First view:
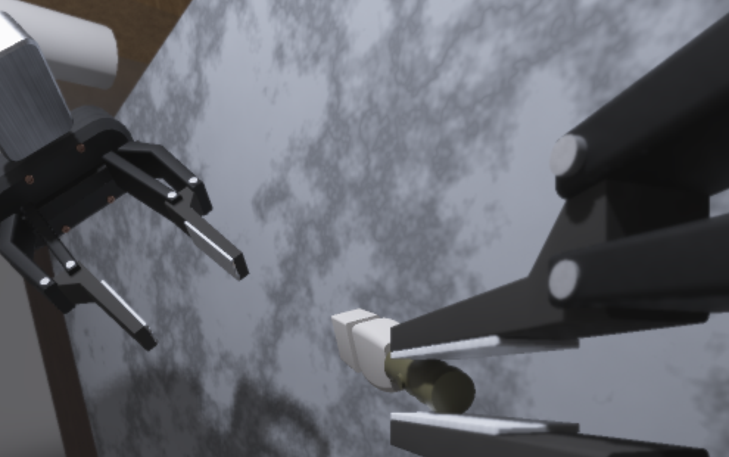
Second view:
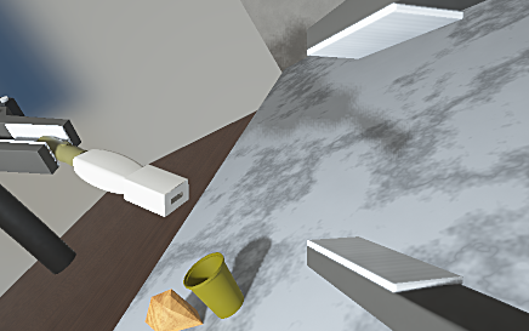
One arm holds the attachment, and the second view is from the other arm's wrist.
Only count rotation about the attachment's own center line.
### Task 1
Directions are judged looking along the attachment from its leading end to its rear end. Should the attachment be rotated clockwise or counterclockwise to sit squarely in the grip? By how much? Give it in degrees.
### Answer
16 degrees counterclockwise
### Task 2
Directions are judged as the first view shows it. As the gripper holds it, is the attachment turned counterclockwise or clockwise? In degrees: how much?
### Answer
16 degrees counterclockwise
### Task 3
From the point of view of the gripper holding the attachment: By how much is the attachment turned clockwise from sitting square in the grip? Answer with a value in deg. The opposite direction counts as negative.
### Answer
-16
